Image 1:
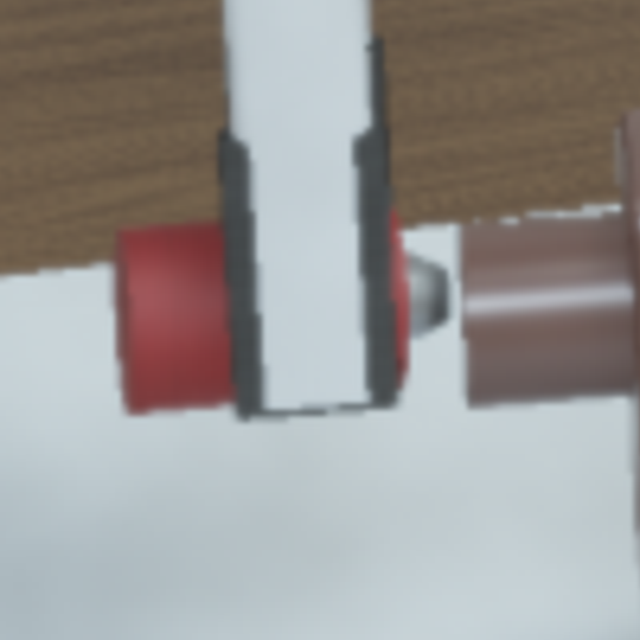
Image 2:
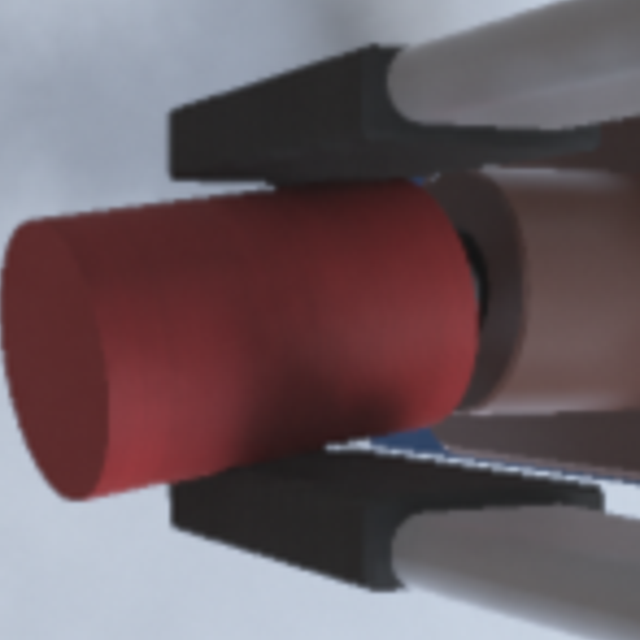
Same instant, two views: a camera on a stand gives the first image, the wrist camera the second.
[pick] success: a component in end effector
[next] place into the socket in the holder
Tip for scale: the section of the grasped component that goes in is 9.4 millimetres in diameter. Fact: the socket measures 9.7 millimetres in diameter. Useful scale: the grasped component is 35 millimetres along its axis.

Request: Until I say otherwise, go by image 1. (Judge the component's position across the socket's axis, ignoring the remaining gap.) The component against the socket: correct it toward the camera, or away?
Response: away

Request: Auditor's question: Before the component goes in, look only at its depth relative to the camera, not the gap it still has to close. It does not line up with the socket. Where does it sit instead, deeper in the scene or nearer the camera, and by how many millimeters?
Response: Nearer the camera, 1.1 mm

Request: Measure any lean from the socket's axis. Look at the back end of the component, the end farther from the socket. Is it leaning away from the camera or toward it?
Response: Toward it

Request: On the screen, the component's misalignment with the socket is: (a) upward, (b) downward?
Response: (a) upward
